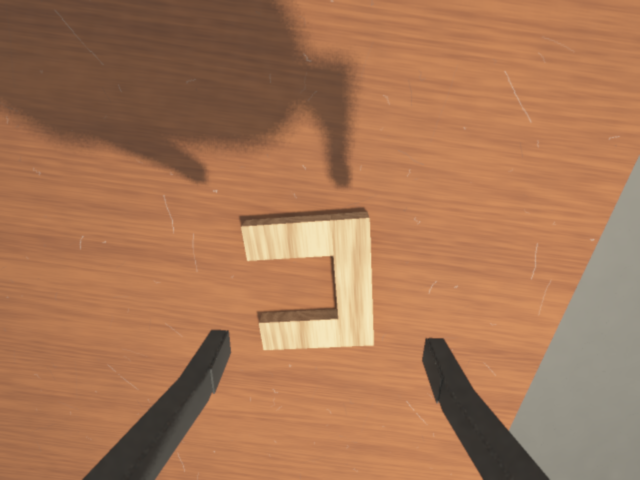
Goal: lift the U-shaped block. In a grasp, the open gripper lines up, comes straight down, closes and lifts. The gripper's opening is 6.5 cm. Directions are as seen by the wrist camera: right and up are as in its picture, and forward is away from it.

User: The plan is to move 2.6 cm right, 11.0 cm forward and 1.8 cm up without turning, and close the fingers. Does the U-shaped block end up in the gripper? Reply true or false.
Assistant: true

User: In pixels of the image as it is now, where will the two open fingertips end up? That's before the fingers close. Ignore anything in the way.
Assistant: (312, 265) and (412, 268)

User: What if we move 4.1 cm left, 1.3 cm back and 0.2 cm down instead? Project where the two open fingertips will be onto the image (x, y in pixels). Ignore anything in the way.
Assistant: (85, 360) and (299, 368)

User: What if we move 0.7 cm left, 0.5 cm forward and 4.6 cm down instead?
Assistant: (214, 466) and (399, 475)
